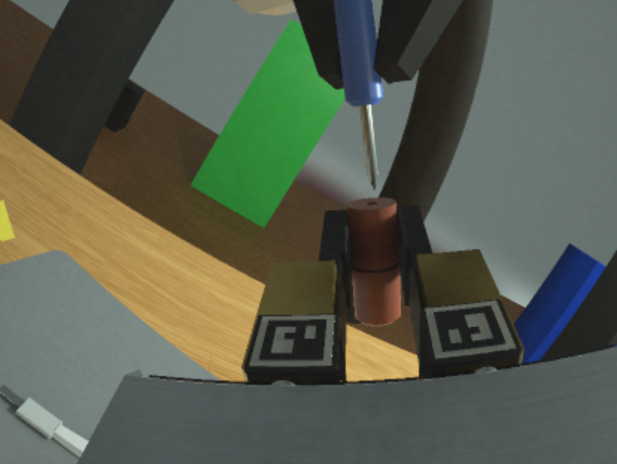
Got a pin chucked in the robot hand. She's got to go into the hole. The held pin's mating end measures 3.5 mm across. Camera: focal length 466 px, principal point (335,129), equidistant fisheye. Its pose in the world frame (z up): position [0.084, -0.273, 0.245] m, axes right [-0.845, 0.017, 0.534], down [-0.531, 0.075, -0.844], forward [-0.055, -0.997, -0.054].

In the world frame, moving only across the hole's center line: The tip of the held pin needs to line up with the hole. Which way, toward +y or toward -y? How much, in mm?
1 mm -y
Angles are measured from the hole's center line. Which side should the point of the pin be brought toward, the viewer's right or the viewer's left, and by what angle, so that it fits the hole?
The viewer's left, 2.2°
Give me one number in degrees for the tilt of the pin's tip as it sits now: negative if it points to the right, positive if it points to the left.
-2.2°
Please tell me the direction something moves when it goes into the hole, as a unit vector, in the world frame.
[-0.60, 0.00, -0.80]
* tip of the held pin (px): (374,190)
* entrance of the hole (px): (371,203)
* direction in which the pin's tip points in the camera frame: [0.11, 0.99, 0.06]
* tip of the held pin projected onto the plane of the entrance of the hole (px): (375,204)
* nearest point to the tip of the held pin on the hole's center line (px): (370,189)
